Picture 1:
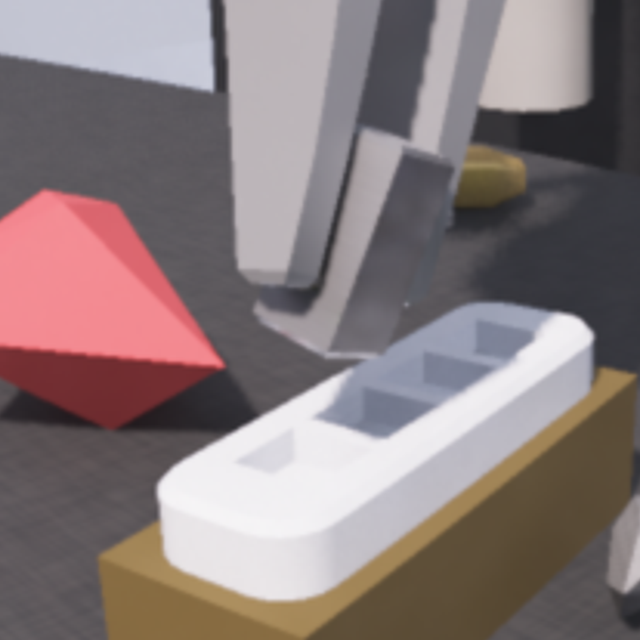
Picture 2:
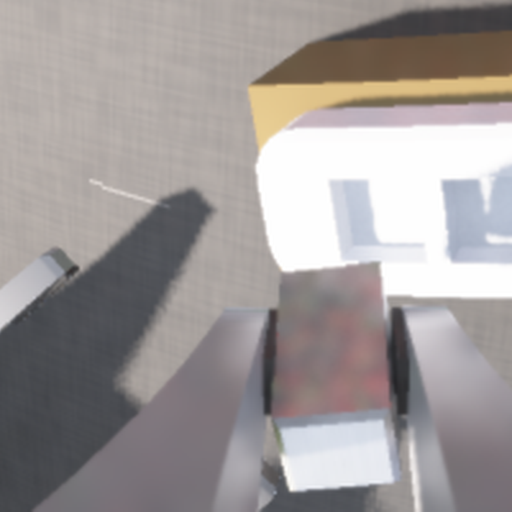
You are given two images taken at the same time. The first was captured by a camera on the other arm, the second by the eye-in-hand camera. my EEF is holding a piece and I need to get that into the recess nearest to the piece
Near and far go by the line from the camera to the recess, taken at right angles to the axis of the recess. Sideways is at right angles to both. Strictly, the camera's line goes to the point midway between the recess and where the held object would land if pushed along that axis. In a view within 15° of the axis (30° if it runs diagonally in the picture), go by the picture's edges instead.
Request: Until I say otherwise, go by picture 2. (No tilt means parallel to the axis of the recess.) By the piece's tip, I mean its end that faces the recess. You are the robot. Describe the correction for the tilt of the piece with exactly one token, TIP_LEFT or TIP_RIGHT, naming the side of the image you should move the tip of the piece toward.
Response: TIP_RIGHT
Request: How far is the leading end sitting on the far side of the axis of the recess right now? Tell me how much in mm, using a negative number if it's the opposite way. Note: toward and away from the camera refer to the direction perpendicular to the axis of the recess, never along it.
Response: 2.7
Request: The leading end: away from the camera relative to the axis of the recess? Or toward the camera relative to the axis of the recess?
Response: away
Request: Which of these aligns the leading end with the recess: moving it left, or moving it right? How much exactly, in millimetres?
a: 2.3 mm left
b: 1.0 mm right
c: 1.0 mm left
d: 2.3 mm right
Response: a
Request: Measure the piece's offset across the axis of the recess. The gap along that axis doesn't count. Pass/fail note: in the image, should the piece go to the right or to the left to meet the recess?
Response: To the left
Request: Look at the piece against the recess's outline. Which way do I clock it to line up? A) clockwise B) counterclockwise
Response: B
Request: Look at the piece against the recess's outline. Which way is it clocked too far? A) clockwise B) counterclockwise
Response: A
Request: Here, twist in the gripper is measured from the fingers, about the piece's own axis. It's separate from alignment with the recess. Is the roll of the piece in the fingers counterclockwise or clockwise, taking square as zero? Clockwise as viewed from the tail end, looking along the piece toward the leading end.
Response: counterclockwise
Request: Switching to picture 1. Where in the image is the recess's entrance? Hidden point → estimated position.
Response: (303, 455)
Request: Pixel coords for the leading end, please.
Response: (317, 340)
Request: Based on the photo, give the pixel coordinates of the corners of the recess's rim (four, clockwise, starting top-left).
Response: (231, 462), (293, 426), (373, 448), (313, 487)
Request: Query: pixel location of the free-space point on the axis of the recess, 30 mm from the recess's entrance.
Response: (294, 262)
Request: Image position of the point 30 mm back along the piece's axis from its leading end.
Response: (391, 140)
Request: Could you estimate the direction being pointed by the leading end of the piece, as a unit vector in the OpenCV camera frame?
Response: [-0.34, 0.92, 0.19]
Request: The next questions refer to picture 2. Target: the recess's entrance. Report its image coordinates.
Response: (377, 221)
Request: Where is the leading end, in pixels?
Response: (337, 298)
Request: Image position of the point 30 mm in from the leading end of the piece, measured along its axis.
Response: (338, 454)
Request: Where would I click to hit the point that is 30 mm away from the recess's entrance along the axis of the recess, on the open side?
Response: (303, 314)
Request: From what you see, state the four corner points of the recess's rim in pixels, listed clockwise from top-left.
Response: (326, 178), (416, 178), (428, 264), (340, 261)
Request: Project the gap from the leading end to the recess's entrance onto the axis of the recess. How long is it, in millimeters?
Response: 19.1 mm
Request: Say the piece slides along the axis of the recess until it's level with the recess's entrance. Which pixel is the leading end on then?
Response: (380, 241)
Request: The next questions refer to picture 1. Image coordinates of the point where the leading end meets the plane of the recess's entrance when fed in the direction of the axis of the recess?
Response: (322, 461)
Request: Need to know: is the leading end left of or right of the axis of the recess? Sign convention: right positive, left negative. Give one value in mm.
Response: 2.8
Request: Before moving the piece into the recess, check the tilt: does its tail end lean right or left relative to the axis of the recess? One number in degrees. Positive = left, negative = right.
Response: -22
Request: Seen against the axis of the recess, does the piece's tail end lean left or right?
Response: right
